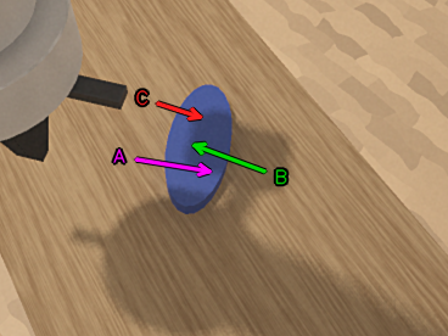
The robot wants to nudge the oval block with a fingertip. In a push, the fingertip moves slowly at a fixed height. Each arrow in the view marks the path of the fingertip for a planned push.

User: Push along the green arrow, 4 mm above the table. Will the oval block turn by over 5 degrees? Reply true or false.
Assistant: false
